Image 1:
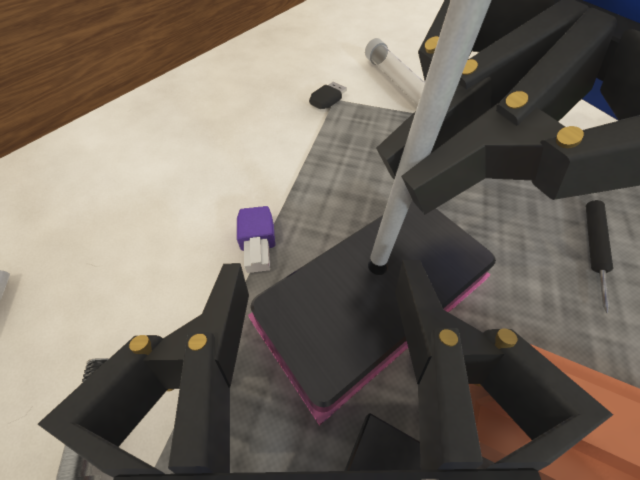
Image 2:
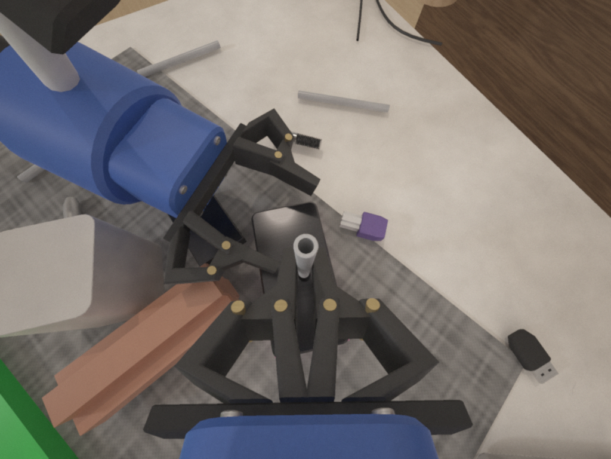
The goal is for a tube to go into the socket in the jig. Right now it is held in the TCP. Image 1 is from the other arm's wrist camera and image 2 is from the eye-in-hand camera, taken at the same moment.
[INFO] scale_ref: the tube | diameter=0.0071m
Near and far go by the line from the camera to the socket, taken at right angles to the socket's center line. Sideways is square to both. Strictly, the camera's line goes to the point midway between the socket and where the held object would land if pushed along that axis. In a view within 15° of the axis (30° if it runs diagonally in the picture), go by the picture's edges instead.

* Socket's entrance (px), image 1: [377, 266]
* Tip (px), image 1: [379, 258]
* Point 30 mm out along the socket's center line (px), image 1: [391, 223]
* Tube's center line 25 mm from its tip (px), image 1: [393, 218]
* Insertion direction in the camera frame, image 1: [-0.01, 0.57, 0.82]
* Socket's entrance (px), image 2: [304, 275]
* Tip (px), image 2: [303, 272]
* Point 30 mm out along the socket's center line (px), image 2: [304, 268]
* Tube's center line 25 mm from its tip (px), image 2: [304, 268]
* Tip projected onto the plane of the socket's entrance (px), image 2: [303, 273]
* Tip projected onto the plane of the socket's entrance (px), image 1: [376, 267]
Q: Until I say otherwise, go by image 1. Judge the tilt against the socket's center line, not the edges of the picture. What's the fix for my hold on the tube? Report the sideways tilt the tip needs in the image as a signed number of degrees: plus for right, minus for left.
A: 1.6°
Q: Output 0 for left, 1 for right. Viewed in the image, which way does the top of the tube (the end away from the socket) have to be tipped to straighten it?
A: 0
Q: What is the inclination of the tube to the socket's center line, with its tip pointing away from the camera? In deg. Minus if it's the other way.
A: -2.6
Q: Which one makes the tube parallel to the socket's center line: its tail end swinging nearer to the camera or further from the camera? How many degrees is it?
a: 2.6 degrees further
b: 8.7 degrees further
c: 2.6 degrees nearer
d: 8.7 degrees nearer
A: c
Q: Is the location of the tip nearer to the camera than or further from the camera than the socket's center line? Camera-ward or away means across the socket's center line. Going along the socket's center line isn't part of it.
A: Nearer
